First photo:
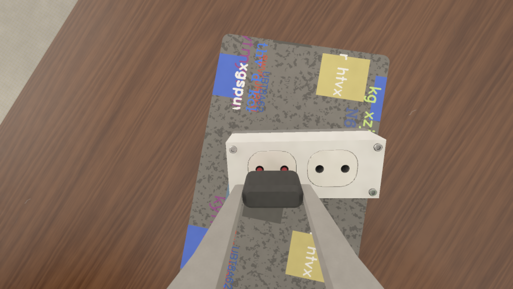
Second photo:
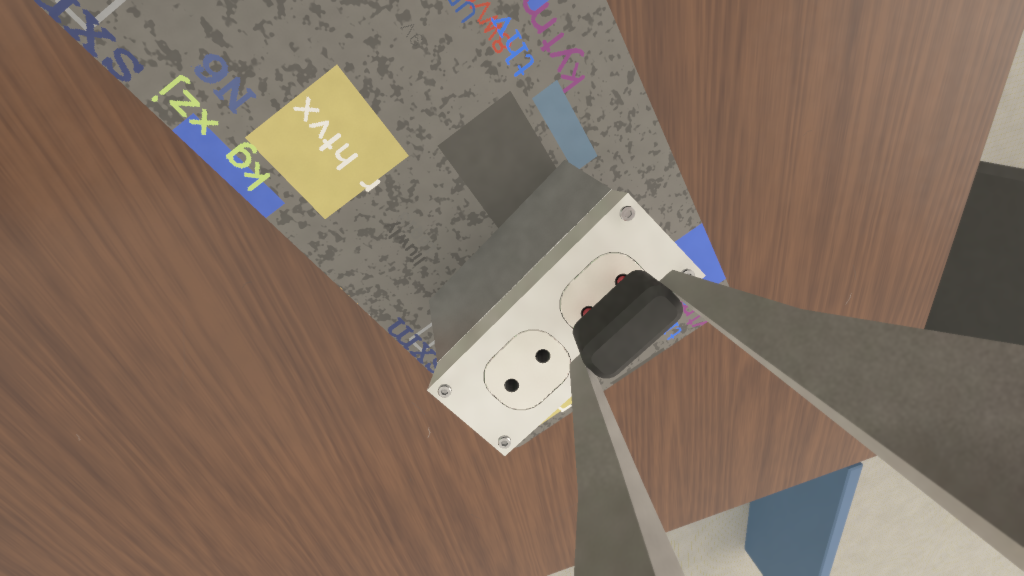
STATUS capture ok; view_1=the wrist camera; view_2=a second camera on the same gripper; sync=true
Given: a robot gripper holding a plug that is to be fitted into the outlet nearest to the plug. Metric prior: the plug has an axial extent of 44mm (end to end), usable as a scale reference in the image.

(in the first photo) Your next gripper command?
It's lined up and straight, so guide it straight in.
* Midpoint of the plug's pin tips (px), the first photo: (271, 169)
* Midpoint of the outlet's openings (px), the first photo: (272, 169)
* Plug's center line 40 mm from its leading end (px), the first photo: (272, 195)
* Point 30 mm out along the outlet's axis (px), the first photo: (272, 187)
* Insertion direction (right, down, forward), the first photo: [0.06, -0.27, 0.96]
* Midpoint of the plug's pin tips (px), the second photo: (605, 297)
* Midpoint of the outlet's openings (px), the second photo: (605, 297)
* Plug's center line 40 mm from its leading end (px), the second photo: (630, 331)
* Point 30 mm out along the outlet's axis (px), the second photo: (623, 321)
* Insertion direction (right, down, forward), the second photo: [0.00, -0.25, 0.97]
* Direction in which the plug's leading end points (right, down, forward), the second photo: [0.00, -0.26, 0.97]
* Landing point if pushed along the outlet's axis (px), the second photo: (605, 297)
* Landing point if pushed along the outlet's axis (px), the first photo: (271, 169)
